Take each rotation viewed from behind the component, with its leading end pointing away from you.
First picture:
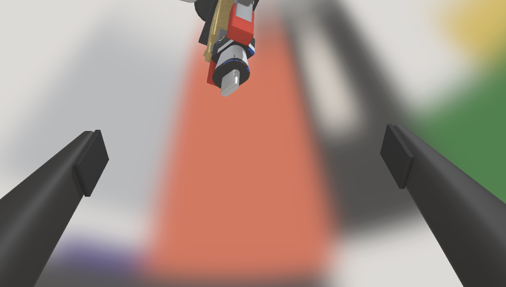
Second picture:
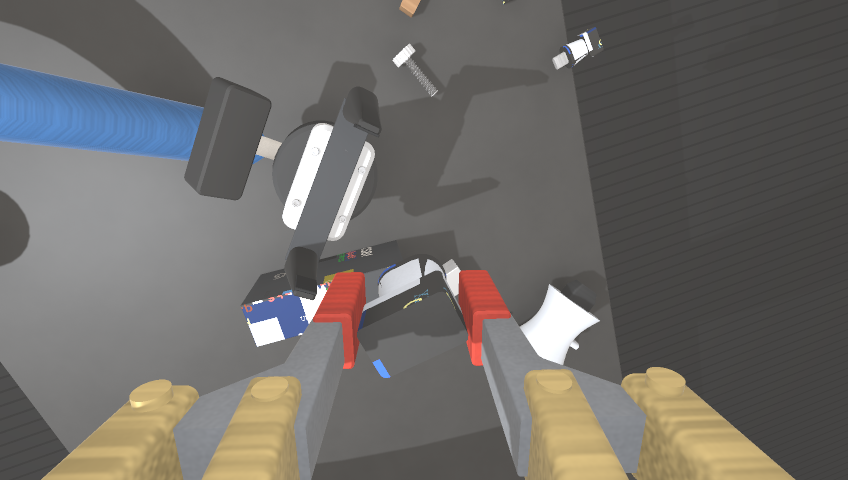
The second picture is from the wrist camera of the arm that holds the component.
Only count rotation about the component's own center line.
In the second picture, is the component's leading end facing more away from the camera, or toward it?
away

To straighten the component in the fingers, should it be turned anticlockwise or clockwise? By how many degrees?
26 degrees clockwise
